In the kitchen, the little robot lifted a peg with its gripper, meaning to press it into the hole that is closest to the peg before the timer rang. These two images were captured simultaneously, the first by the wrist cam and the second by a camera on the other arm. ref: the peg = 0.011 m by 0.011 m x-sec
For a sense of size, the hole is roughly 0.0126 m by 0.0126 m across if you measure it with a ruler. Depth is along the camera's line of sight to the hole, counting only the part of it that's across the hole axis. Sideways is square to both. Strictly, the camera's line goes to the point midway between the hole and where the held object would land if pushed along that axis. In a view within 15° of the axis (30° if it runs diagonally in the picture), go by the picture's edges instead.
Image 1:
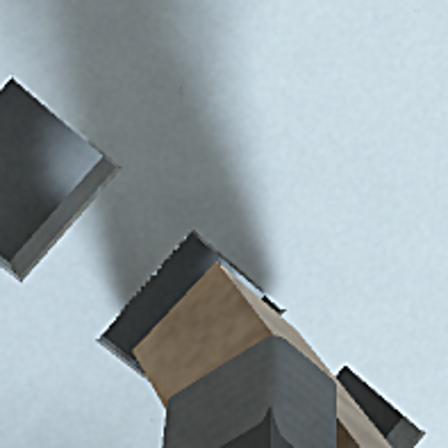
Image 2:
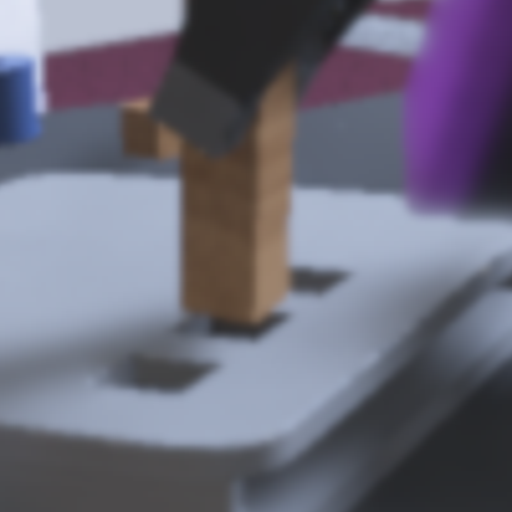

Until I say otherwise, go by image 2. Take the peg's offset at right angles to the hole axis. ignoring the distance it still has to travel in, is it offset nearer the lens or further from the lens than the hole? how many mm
further from the lens, 1.7 mm
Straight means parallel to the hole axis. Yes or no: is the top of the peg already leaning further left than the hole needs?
no
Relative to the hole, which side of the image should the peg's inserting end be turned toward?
Right
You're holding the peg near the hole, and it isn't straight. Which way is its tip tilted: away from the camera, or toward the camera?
away
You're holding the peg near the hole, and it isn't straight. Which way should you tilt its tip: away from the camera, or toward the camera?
toward
